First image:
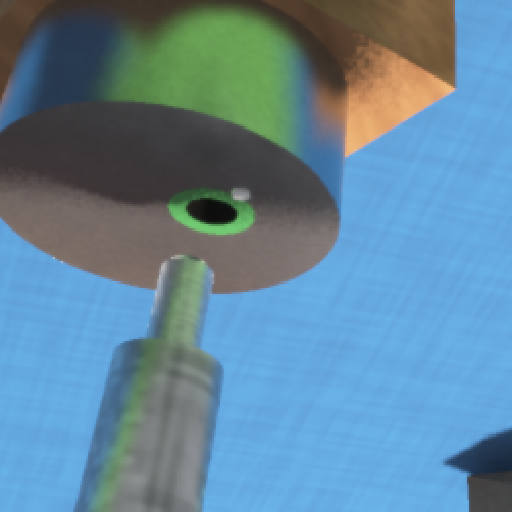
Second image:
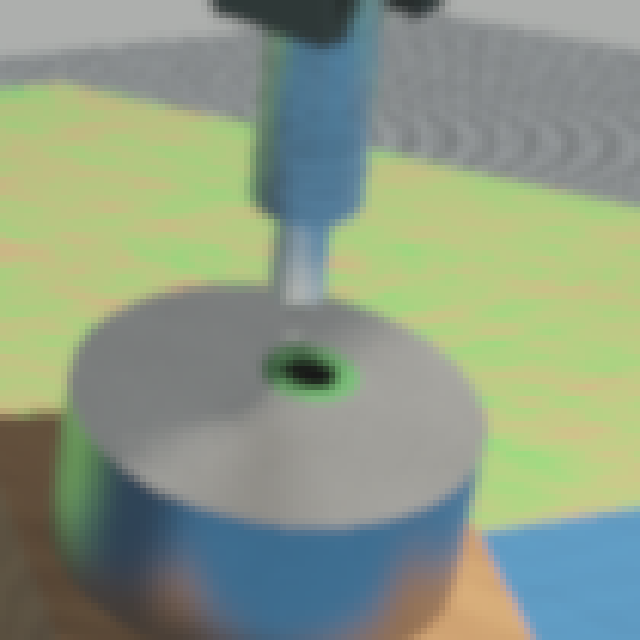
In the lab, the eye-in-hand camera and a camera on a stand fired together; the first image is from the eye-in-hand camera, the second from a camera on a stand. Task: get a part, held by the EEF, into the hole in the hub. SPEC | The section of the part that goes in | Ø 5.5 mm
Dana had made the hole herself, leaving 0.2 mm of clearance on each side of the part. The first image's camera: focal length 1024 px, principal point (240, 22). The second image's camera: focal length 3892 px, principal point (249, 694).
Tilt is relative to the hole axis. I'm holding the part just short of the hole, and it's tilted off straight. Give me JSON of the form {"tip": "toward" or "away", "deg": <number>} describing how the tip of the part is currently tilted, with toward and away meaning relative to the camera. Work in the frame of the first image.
{"tip": "away", "deg": 3}
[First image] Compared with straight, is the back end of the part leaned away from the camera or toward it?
Toward the camera
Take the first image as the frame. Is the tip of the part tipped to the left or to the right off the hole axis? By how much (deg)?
1° right
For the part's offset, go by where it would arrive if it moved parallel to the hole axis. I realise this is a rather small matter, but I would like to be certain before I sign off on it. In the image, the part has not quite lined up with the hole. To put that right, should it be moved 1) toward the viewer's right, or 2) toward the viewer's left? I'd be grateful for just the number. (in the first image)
1
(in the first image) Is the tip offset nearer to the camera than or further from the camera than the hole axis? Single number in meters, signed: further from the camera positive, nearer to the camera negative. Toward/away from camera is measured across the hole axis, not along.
-0.0023
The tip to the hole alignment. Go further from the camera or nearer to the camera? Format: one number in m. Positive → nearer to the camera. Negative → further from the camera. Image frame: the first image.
-0.0023
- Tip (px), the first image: (189, 265)
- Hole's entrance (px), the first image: (211, 211)
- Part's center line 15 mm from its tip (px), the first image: (160, 405)
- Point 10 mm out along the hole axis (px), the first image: (197, 295)
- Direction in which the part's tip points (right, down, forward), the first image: [0.15, -0.71, 0.69]
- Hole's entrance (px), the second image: (310, 373)
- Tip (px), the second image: (294, 297)
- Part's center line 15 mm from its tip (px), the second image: (309, 159)
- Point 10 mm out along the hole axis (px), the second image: (325, 286)
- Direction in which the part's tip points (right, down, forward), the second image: [-0.08, 0.79, 0.61]
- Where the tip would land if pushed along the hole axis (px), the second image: (283, 366)
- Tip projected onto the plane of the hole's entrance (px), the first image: (200, 198)
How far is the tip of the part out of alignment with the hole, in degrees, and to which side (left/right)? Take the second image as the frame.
3 degrees, right
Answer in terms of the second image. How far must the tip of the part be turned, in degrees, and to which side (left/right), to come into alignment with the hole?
3 degrees, left
